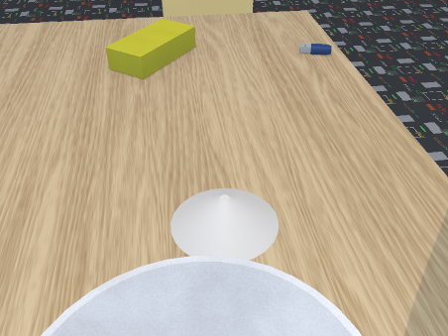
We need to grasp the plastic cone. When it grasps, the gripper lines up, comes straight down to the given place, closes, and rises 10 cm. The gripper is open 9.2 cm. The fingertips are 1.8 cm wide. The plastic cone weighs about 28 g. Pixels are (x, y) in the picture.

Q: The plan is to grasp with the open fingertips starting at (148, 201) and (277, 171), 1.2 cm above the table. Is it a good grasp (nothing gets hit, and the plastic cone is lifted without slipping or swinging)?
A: No
